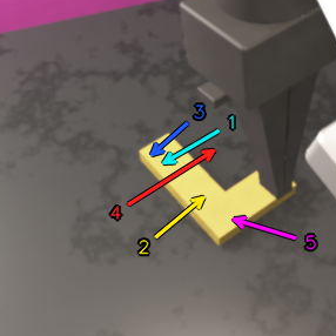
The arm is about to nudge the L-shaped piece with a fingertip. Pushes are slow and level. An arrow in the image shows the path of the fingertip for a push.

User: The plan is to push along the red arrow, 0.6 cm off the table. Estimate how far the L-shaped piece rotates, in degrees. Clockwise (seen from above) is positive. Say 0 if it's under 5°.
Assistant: 45
